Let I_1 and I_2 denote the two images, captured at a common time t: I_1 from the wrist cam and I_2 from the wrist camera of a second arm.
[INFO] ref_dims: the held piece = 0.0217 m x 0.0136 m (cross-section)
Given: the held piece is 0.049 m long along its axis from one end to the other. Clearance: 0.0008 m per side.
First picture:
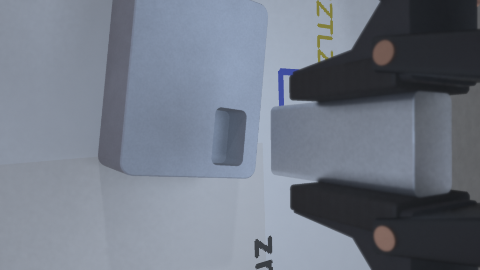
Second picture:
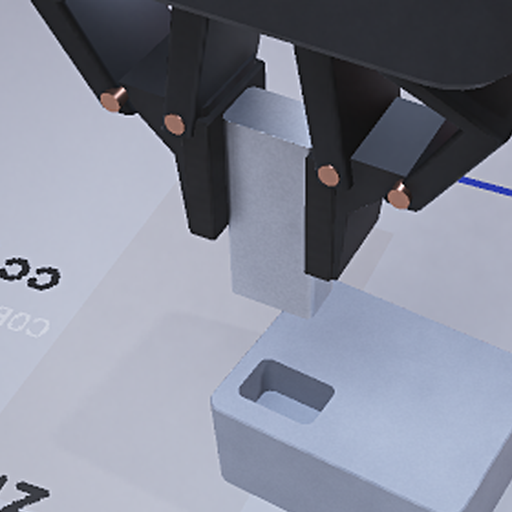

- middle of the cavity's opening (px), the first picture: [229, 137]
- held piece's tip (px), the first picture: [287, 140]
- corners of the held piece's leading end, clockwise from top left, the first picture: [270, 106], [303, 107], [304, 172], [270, 175]
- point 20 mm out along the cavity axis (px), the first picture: [258, 138]
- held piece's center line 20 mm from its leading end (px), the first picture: [333, 141]
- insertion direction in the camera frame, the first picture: [-0.55, -0.03, 0.83]
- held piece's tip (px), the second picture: [282, 288]
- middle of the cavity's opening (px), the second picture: [286, 391]
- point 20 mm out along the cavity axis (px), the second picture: [283, 340]
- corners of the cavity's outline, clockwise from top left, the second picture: [264, 356], [338, 389], [309, 427], [234, 393]
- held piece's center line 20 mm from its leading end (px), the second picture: [281, 224]
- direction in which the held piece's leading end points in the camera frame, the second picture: [-0.08, 0.63, 0.78]
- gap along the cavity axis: 37.4 mm
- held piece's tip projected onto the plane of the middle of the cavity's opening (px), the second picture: [288, 388]
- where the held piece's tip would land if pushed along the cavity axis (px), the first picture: [227, 136]

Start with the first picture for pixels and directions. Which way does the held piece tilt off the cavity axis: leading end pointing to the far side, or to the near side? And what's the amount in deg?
2° to the far side

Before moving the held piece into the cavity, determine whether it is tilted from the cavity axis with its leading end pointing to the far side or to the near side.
far side

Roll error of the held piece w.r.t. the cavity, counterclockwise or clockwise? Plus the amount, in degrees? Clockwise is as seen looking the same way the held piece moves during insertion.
5° counterclockwise

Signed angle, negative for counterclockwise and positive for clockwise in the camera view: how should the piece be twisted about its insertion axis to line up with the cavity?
5°

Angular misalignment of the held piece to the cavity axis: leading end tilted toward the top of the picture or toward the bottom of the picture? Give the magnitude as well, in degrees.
1° down

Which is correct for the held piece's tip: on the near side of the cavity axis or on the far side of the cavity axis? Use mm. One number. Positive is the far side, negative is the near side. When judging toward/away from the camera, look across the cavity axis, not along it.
-1.2

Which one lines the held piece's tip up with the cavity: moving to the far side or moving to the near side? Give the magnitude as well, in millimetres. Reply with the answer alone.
1.2 mm to the far side

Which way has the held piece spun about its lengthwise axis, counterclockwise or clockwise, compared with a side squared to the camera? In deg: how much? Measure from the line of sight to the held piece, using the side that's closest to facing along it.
2° counterclockwise
